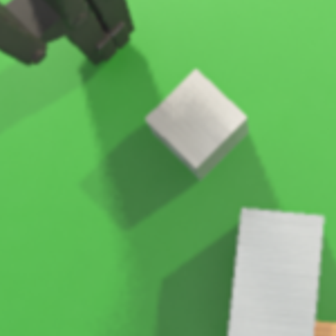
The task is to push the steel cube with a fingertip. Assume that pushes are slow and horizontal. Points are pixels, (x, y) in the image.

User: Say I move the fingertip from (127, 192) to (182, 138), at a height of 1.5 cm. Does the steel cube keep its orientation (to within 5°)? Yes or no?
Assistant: Yes
